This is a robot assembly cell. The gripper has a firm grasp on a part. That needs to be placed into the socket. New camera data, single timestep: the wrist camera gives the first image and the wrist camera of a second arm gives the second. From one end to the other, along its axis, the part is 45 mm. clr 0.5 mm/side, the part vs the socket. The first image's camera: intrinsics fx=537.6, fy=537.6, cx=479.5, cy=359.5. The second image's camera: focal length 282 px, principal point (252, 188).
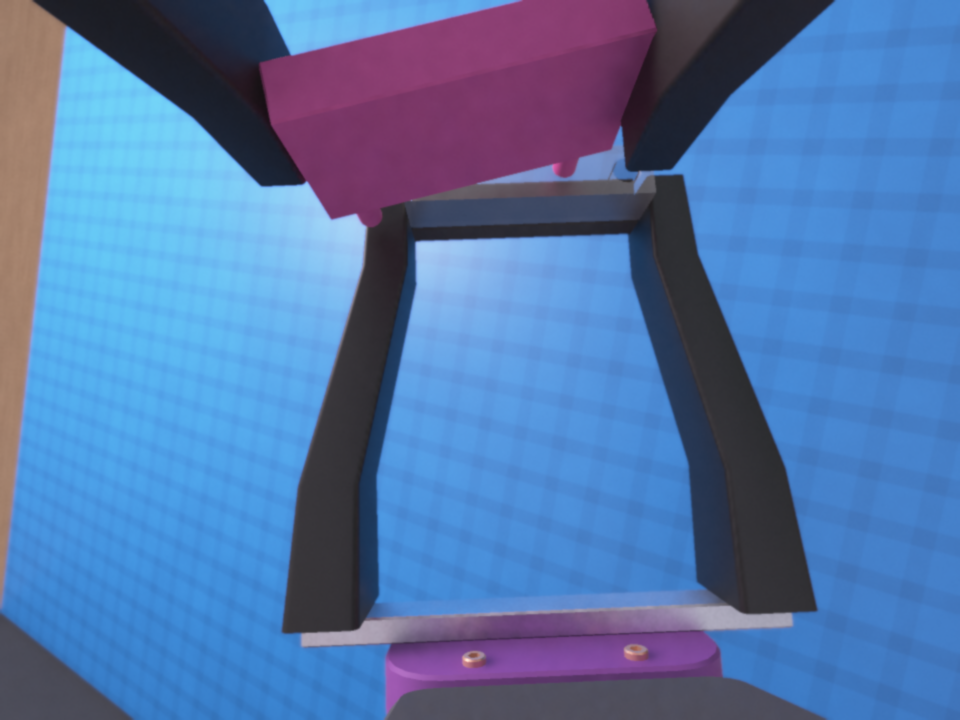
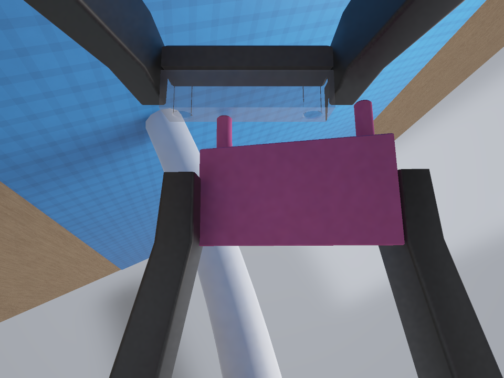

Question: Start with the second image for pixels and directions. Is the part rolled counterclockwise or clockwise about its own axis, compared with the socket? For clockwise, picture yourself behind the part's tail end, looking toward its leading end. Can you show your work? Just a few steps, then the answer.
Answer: Across its leading end, its midline runs from (217, 118) to (371, 101)
Matched to the socket, that would run from (213, 111) to (366, 109)
So it's rolled about 13° counterclockwise
Answer: counterclockwise

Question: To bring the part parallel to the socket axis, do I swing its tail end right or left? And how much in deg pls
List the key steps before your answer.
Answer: Leading end at (289, 110)
30 mm back along its center line: (293, 197)
If it were straight, that would be at (291, 197)
The difference has a component of 1.3 px right
At about 3.08 px/mm, that's 1.3 / 3.08 = 0.4 mm
Its tail end leans asin(0.4 / 30) = 1° that way, so its leading end points left
Answer: 1° left

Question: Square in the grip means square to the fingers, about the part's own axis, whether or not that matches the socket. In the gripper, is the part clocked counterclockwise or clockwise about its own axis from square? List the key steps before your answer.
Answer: Across its leading end, its midline runs from (217, 118) to (371, 101)
Square in the fingers, that would run from (213, 111) to (366, 109)
So it's rolled about 13° counterclockwise
Answer: counterclockwise

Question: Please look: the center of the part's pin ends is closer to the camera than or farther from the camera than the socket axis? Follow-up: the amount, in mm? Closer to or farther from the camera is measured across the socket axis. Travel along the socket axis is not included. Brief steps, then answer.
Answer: The second image: leading end at (289, 110), socket at (247, 115)
The first image: leading end at (468, 192), socket at (528, 172)
Let g be the gap along the axis, d the offset away from the second image's camera, and s the offset to the right in the second image
s ≈ 14.9 mm
In the second image it looks -1.6 mm out along the axis: 0.92 g + 0.39 d - 0.03 s = -1.6
In the first image it looks -6.5 mm out along the axis: 0.53 g + 0.82 d - 0.22 s = -6.5
Solving: g = 0.6 mm, d = -4.3 mm
Answer: 4.3 mm closer
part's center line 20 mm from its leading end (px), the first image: (464, 142)
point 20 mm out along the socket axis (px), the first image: (537, 118)
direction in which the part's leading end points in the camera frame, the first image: [0.01, 0.20, 0.98]
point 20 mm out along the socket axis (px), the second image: (247, 169)
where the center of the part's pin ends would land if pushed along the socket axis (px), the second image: (289, 109)
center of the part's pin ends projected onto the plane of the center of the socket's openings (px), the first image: (468, 194)

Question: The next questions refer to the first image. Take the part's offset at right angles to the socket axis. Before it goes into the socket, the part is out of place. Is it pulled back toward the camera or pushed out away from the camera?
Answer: Pulled back

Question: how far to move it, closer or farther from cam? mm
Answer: farther, 6.6 mm
